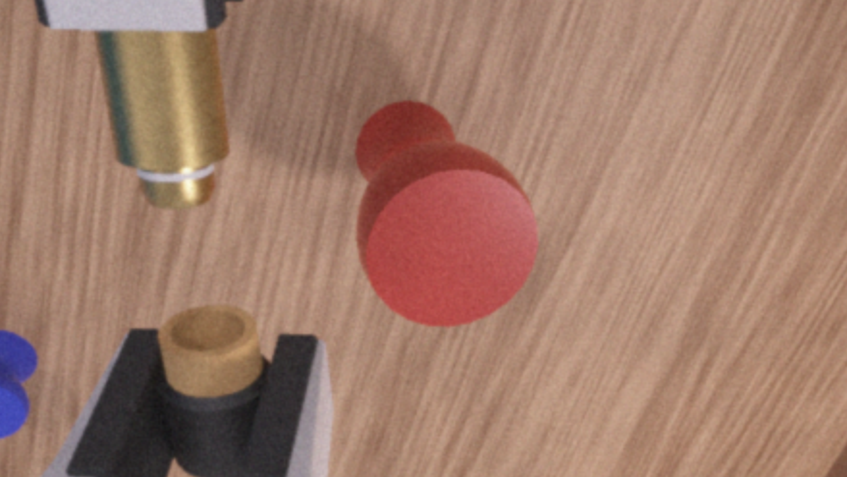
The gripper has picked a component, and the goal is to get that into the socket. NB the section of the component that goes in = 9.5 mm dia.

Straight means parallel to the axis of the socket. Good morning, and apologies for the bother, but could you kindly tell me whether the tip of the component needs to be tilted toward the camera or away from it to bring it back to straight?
Away

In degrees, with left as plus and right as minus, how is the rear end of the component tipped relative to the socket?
-2°

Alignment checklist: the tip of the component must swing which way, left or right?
right

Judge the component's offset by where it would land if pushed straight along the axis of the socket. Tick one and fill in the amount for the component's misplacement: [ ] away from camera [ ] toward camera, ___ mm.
Toward camera, 3.1 mm

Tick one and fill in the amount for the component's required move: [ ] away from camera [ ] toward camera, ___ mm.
Away from camera, 3.1 mm
